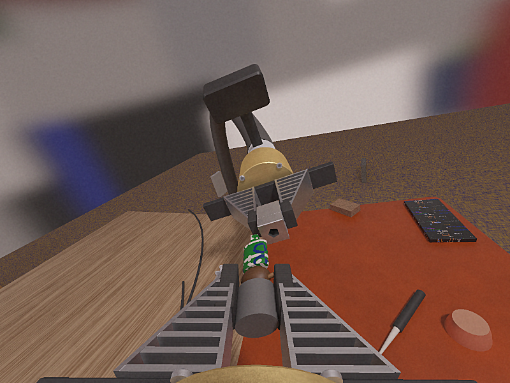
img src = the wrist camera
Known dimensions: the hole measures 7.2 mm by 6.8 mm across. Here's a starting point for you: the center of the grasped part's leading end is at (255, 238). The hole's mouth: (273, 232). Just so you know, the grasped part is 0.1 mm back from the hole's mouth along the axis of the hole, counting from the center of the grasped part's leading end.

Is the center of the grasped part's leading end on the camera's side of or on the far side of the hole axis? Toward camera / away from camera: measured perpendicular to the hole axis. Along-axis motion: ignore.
Far side
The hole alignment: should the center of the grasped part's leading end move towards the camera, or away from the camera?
Towards
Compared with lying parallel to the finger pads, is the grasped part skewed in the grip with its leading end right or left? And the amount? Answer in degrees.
1° left
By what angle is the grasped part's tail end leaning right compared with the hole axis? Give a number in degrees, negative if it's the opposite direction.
0
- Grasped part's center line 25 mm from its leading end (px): (255, 268)
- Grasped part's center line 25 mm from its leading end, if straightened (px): (255, 268)
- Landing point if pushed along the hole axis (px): (255, 238)
